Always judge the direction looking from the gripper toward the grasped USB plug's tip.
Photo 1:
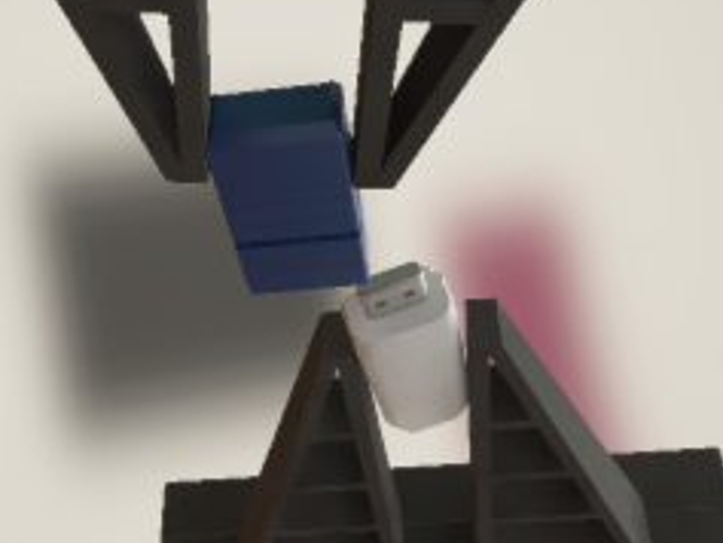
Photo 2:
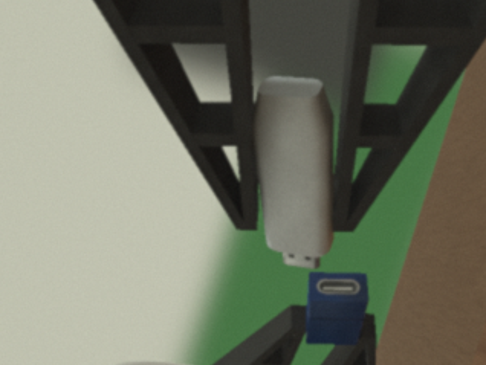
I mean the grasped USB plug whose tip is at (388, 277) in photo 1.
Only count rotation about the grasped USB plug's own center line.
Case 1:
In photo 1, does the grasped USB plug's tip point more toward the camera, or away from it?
Toward
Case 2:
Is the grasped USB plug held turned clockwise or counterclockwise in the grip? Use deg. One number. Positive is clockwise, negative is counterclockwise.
14
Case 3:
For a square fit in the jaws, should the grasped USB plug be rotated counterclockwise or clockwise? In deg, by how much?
14° counterclockwise
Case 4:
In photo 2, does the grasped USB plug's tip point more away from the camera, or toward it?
Away
